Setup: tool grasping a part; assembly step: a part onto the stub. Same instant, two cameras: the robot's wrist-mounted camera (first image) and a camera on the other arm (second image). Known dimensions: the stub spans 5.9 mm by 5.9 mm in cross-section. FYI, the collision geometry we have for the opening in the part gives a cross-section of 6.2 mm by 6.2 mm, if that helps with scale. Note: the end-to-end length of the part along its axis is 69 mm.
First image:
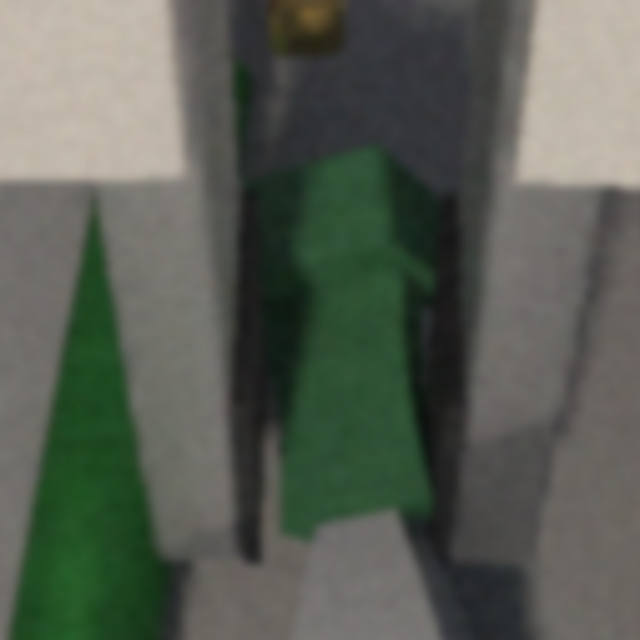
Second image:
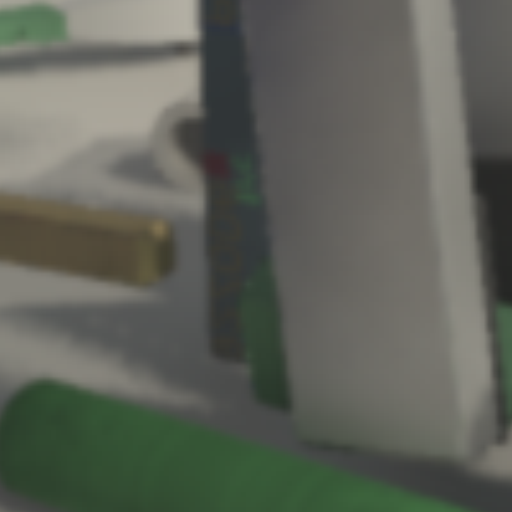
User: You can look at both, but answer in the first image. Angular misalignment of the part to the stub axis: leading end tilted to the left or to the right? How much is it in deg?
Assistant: 4 degrees left
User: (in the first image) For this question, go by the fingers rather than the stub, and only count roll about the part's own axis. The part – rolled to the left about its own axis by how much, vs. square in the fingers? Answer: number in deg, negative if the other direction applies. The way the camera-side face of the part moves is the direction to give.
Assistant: 24
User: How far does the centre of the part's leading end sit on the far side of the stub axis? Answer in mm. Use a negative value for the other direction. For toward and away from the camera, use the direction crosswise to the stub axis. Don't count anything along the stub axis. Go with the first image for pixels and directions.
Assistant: 2.7
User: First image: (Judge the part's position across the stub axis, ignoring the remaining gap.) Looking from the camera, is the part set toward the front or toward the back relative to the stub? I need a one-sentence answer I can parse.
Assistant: It is set toward the back.
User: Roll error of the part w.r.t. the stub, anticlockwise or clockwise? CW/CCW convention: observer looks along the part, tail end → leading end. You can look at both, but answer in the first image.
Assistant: anticlockwise
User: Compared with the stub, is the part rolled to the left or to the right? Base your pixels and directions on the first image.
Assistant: left
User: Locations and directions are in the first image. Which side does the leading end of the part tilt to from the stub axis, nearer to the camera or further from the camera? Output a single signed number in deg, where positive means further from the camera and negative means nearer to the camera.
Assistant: -9
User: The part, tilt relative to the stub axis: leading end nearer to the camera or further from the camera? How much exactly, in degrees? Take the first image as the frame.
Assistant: 9 degrees nearer
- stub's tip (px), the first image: (308, 46)
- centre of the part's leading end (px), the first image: (326, 198)
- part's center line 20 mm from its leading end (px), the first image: (357, 445)
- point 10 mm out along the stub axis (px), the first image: (313, 151)
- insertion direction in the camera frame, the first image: [-0.04, -0.97, 0.22]
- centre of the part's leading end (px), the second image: (281, 299)
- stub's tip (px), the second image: (166, 256)
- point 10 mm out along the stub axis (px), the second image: (252, 270)
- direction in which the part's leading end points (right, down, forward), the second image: [-0.87, -0.24, 0.43]
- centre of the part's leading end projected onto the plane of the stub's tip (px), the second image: (172, 279)
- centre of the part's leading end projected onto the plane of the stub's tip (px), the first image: (319, 65)
